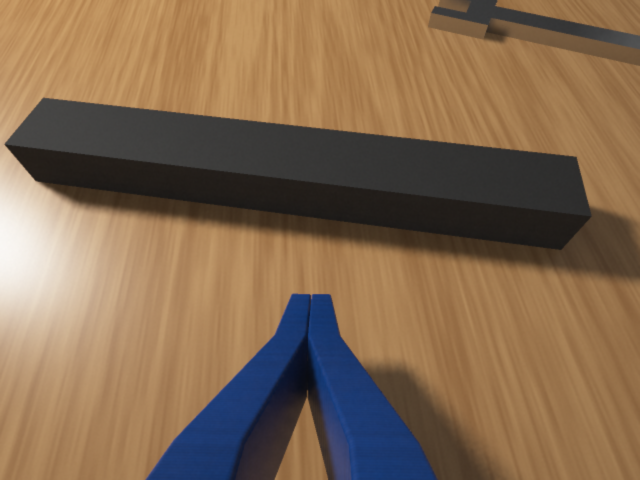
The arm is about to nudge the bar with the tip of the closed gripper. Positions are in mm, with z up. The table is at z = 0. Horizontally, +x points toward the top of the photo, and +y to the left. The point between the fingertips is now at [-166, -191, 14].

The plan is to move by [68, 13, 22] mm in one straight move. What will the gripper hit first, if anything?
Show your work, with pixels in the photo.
Path of the gripper's tip: [311, 321] to [276, 116]
Height above the table: 14 mm to 36 mm
Nothing is in the way.
Answer: Nothing
